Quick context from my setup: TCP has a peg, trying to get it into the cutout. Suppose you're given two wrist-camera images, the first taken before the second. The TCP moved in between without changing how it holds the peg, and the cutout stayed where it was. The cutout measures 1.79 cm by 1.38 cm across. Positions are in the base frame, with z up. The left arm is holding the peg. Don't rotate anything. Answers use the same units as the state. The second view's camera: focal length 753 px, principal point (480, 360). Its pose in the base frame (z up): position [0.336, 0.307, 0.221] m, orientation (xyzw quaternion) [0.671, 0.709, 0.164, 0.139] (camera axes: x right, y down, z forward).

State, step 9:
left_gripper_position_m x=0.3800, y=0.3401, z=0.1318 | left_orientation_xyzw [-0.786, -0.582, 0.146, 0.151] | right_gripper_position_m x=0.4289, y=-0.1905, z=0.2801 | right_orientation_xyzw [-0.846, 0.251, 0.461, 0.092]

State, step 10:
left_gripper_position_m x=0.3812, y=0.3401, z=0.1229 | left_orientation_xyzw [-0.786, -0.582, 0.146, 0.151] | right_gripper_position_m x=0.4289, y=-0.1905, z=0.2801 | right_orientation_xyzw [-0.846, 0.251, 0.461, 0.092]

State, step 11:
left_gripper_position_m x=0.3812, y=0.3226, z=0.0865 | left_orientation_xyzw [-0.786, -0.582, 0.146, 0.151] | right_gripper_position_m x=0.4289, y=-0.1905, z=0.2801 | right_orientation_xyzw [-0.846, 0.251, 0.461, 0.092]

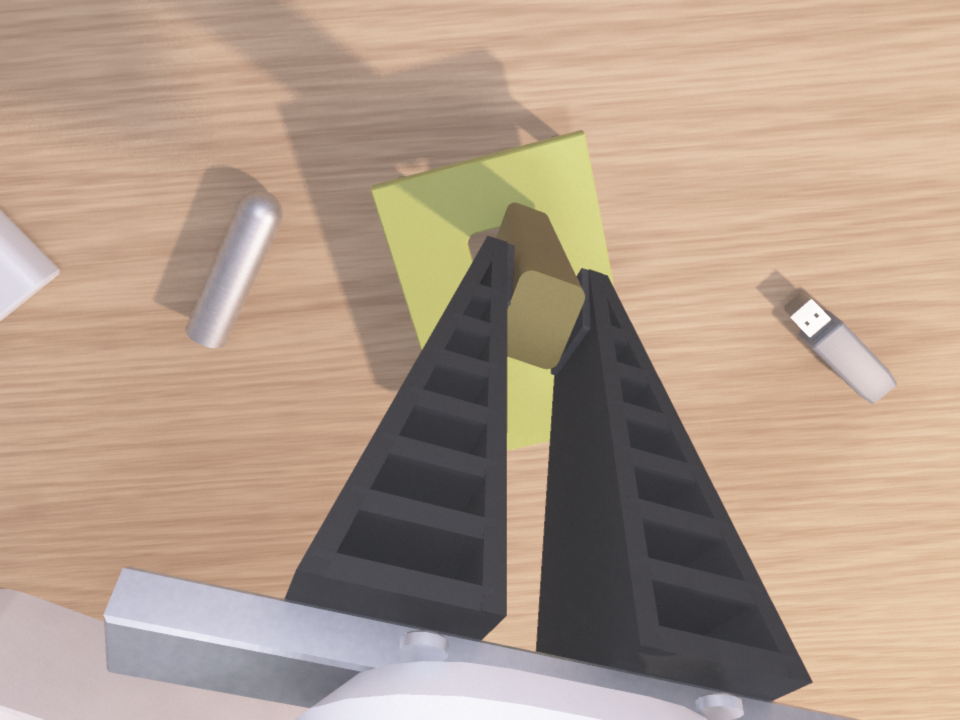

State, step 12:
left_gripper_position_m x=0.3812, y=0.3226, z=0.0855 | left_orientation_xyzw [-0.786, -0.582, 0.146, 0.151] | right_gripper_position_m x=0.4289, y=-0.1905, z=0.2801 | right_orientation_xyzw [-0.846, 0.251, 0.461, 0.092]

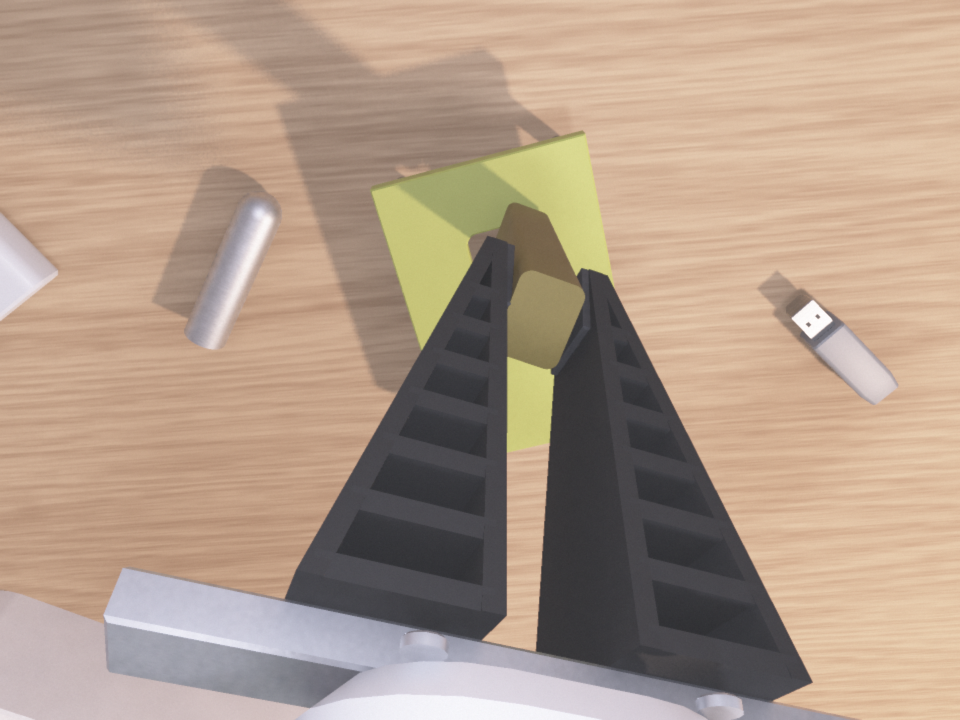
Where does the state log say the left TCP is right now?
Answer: x=0.3812, y=0.3226, z=0.0855
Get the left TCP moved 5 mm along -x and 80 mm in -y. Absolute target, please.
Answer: x=0.3762, y=0.2426, z=0.0855
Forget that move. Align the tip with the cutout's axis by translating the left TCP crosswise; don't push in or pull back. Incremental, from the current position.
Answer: x=0.0083, y=-0.0051, z=0.0000
